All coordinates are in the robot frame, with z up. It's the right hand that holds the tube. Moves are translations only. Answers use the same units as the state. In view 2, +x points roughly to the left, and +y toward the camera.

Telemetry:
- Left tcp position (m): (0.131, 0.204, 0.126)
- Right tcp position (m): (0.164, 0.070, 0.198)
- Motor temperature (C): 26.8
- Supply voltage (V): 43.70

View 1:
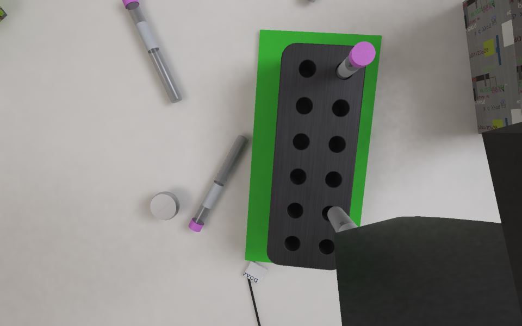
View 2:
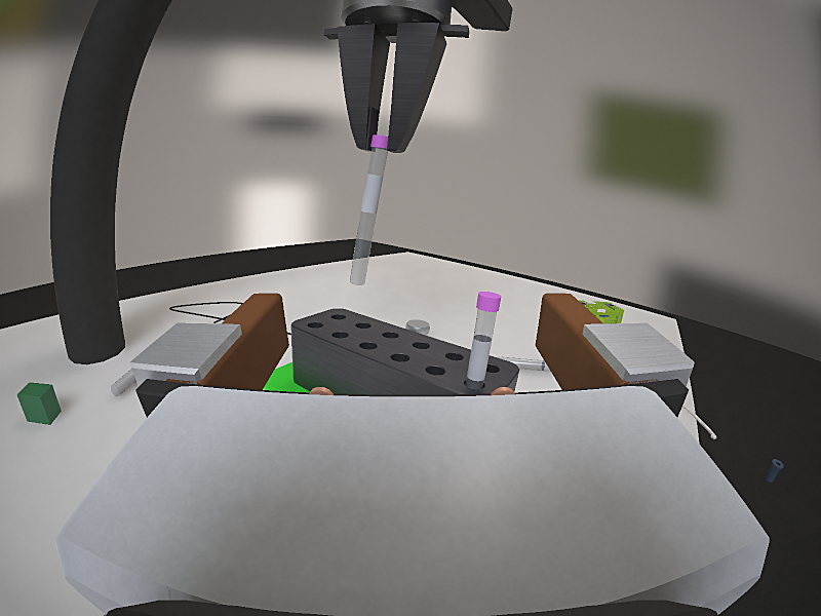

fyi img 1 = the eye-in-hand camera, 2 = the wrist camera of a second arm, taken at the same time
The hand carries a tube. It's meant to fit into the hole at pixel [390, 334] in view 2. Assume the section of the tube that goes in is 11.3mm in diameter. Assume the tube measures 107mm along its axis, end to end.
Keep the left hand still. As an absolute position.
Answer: (0.131, 0.204, 0.126)
